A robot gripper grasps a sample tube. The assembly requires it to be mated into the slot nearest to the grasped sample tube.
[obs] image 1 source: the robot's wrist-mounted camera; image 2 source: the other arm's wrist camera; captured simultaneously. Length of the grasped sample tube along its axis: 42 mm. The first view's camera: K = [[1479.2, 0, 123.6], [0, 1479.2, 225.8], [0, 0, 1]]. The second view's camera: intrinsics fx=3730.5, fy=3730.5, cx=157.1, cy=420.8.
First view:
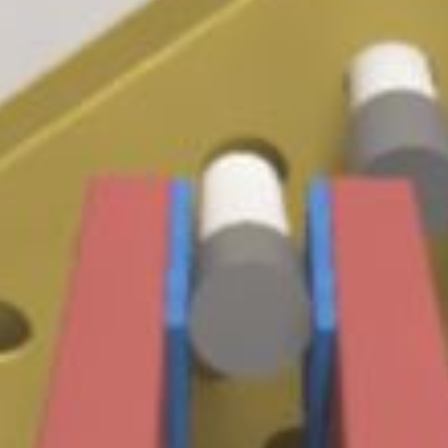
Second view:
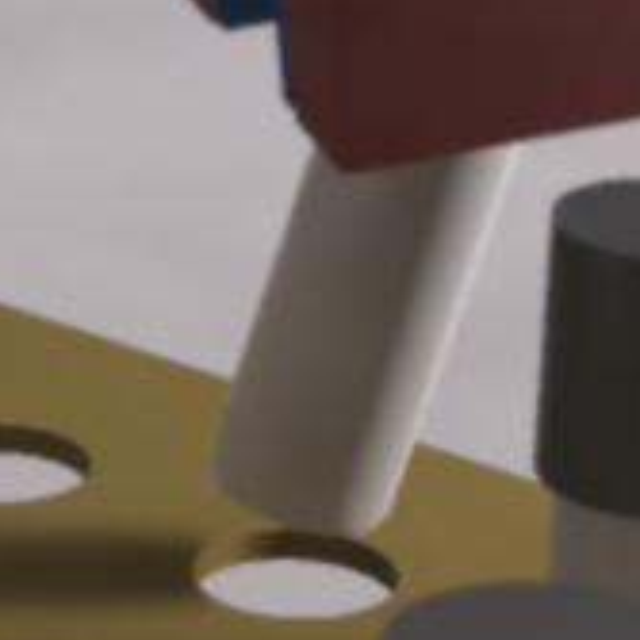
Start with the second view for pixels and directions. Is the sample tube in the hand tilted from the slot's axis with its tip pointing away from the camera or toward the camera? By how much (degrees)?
3° toward
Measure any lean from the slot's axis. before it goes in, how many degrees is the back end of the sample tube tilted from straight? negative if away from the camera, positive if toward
-3°
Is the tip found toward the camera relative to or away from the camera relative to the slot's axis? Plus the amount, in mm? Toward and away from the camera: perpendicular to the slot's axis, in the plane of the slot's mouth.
1 mm away
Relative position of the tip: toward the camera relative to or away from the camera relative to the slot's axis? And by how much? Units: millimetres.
1 mm away
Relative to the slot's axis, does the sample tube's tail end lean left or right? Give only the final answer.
right
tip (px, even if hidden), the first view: (239, 191)
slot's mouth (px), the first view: (245, 173)
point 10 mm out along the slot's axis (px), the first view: (245, 219)
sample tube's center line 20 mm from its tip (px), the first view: (244, 243)
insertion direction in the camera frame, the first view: [0.07, -0.55, 0.84]
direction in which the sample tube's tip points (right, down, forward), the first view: [0.05, -0.30, 0.95]
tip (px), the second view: (292, 497)
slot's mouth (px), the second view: (295, 572)
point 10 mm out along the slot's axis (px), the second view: (304, 387)
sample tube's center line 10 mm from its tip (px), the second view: (356, 315)
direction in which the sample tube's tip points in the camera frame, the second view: [-0.30, 0.90, 0.33]
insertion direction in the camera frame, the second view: [-0.03, 0.92, 0.39]
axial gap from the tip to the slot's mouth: 4 mm
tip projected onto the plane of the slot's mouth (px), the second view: (289, 567)
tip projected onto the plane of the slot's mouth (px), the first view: (239, 174)
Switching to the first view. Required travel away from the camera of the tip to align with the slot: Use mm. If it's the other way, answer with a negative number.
0
